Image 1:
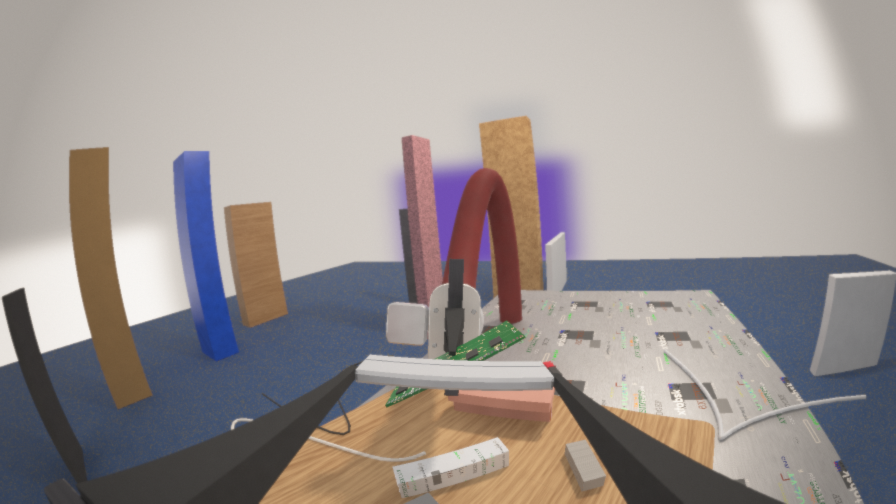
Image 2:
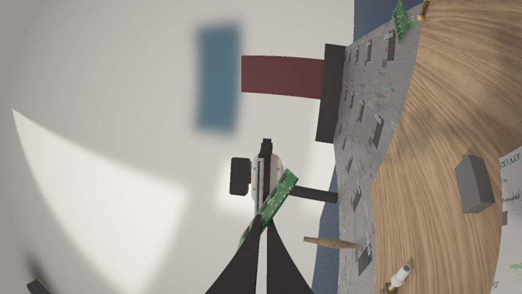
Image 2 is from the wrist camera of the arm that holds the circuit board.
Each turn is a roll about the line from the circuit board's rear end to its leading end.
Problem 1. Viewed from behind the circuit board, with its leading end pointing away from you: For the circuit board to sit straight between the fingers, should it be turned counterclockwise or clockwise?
counterclockwise
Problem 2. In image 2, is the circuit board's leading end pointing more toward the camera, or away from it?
away
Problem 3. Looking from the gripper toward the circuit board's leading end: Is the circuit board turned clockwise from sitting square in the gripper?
yes
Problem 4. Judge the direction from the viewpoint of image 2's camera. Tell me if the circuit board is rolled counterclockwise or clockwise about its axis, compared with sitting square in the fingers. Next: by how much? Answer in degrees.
clockwise, 30°
